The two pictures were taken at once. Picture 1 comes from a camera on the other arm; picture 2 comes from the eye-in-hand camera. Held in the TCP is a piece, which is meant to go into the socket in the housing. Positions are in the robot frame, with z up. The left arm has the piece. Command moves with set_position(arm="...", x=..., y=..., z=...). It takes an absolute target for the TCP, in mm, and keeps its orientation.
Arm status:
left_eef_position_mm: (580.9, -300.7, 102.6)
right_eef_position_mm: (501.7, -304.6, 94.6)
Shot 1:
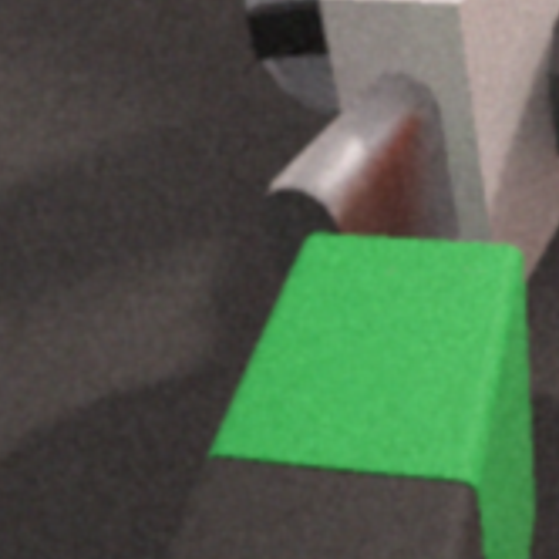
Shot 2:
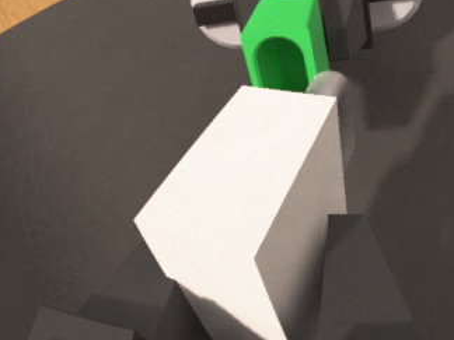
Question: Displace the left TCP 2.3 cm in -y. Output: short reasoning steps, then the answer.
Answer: Now at (580.9, -300.7, 102.6)
Move by (0.0, -23.0, 0.0)
x: 580.9 + 0.0 = 580.9
y: -300.7 - 23.0 = -323.7
z: 102.6 + 0.0 = 102.6
Final answer: set_position(arm="left", x=580.9, y=-323.7, z=102.6)
